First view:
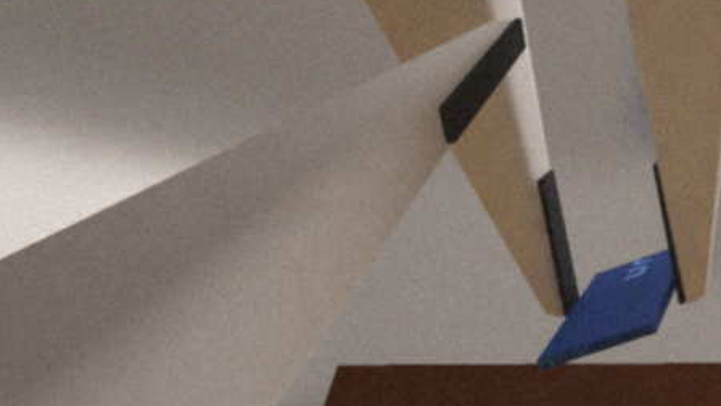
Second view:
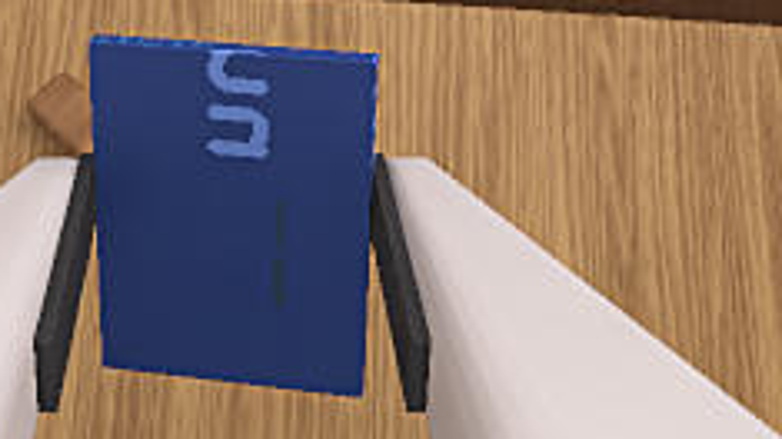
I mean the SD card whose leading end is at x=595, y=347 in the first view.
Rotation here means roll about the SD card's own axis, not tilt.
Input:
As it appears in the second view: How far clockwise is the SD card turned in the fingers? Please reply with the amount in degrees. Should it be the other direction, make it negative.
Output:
12
